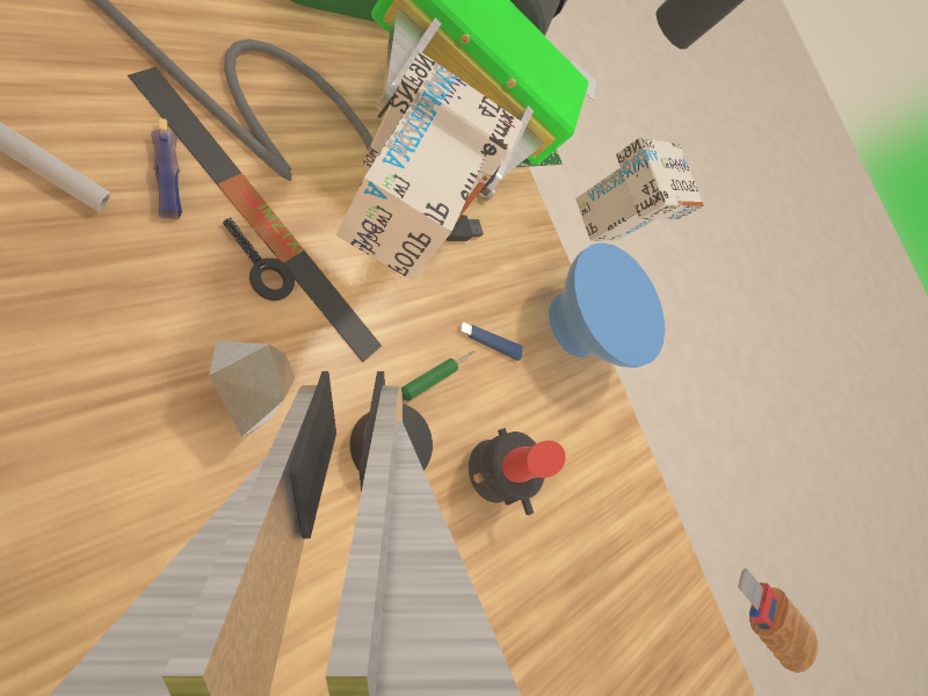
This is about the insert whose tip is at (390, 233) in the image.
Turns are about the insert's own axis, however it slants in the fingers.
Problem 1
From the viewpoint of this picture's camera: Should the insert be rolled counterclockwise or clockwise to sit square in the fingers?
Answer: clockwise

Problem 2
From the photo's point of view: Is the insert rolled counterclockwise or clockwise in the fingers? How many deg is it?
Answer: 9° counterclockwise
